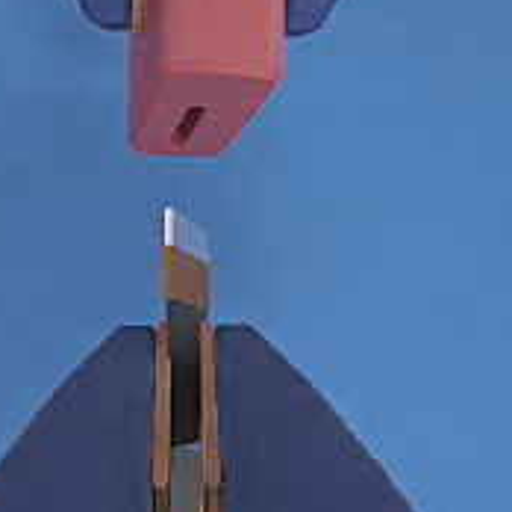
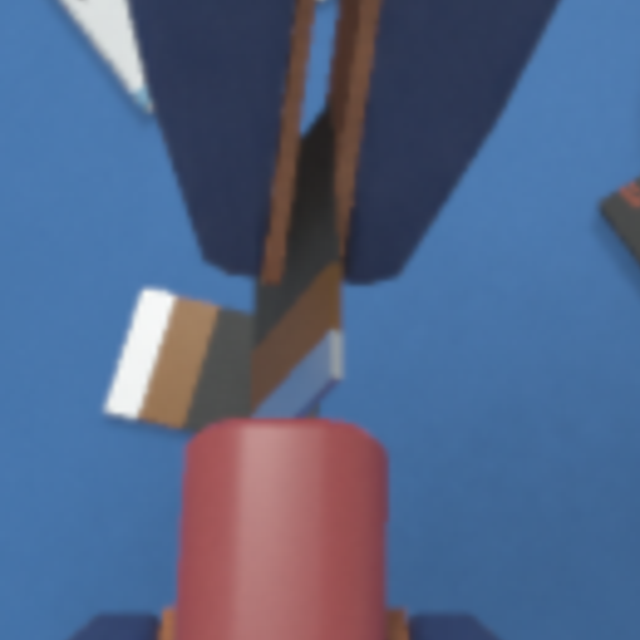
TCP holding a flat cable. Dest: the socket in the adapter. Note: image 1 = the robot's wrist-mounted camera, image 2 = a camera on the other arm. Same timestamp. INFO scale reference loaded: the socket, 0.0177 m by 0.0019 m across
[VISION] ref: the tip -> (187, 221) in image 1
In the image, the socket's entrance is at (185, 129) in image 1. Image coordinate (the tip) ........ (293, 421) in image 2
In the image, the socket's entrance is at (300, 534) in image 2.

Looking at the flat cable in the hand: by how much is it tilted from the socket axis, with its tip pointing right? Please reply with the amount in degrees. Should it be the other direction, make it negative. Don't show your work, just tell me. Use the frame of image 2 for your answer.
2
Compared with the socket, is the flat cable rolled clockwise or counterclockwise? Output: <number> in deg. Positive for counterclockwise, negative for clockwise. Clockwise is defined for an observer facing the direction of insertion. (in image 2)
24
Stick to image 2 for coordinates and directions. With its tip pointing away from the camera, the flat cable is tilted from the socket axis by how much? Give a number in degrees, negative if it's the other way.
0
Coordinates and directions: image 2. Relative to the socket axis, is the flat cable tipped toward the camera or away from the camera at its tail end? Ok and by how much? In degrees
0°
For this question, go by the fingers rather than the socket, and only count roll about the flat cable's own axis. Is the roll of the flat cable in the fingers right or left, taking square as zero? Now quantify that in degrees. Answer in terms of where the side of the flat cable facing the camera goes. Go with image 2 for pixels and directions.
Right, 15°
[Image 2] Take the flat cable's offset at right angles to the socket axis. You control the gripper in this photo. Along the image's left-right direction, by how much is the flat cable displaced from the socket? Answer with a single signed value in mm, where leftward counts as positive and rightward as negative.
+1 mm
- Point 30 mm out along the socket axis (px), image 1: (181, 387)
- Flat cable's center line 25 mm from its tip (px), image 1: (190, 437)
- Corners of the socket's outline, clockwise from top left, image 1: (190, 107), (206, 108), (181, 149), (167, 148)
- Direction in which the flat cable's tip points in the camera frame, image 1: [-0.01, -0.99, 0.17]
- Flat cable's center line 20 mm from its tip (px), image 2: (293, 208)
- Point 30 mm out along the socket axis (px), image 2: (308, 198)
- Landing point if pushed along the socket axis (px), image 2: (290, 545)
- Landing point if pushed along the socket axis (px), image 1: (188, 135)
